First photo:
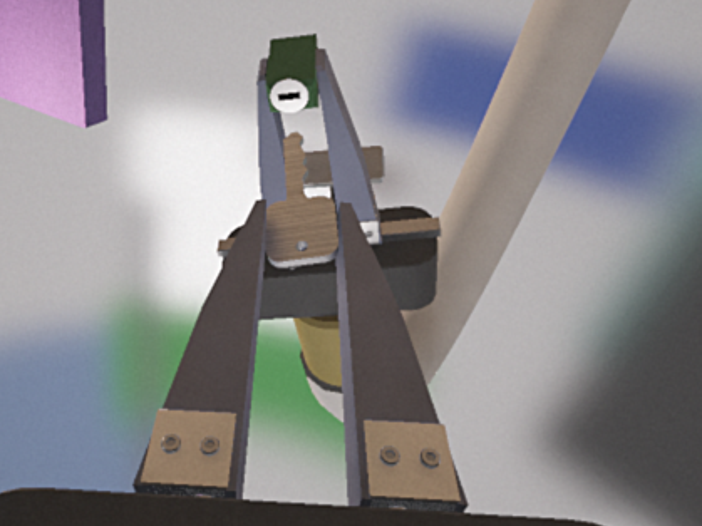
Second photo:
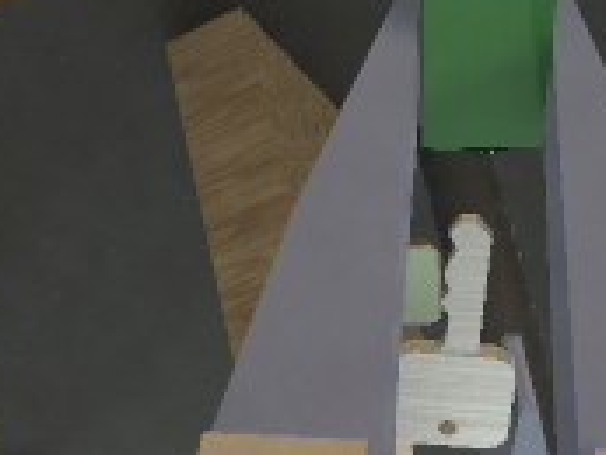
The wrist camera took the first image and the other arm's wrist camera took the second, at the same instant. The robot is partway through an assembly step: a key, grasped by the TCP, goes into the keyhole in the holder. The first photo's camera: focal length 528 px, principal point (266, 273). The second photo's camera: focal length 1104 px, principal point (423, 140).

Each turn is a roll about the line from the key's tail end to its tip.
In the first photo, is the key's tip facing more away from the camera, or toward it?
away
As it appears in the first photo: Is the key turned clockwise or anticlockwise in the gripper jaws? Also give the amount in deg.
anticlockwise, 11.8 deg
